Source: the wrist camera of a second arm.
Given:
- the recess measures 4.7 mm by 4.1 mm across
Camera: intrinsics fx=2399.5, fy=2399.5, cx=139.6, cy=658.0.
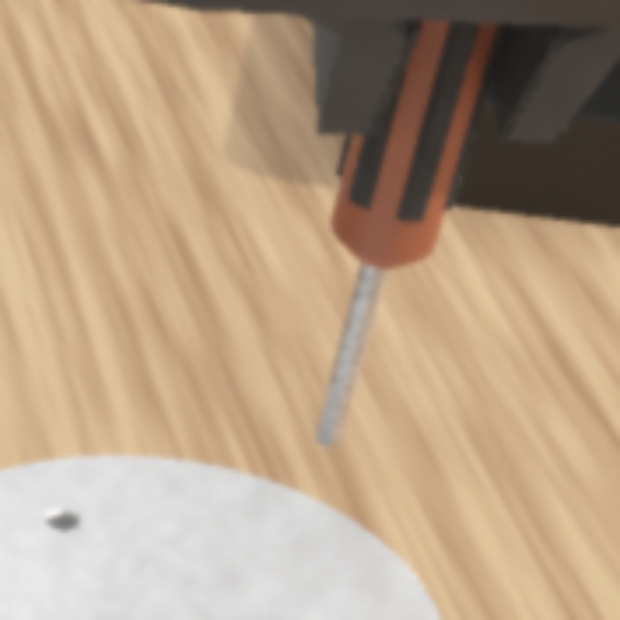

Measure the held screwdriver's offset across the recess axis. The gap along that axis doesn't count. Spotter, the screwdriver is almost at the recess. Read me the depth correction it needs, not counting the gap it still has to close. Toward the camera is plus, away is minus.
+27 mm
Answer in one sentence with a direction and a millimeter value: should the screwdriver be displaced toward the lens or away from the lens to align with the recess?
It should be displaced 27 mm toward the lens.
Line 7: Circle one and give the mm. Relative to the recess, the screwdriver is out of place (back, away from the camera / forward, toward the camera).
Back, away from the camera, 27 mm
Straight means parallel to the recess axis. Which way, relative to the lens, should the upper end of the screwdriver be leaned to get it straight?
Away from the lens
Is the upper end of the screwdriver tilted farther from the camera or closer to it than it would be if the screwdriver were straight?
closer
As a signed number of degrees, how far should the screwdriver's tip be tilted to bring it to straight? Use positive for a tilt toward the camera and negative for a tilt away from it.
+5°
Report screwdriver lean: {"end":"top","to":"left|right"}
{"end":"top","to":"right"}
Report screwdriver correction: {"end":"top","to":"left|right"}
{"end":"top","to":"left"}
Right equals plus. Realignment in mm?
-36 mm
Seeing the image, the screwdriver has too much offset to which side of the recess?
The right
